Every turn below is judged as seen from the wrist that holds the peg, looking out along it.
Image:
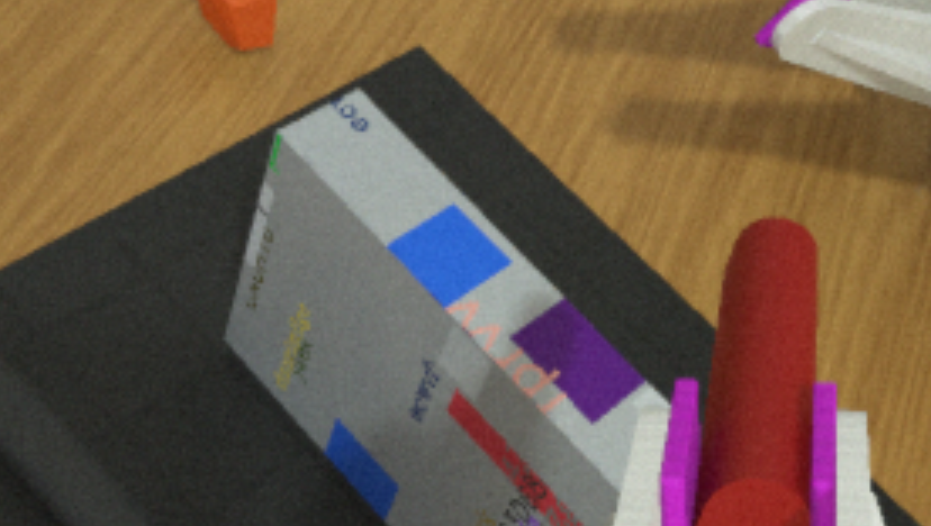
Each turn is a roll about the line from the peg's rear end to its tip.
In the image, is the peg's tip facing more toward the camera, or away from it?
Away
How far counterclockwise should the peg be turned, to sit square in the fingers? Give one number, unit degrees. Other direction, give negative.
20
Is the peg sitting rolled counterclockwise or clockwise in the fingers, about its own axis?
Clockwise
